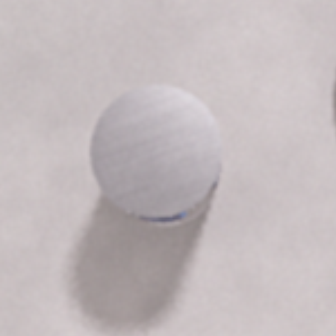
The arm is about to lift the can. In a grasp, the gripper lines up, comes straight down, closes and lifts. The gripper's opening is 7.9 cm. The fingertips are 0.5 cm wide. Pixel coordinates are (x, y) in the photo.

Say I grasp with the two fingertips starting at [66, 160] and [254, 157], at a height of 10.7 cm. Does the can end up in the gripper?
Yes
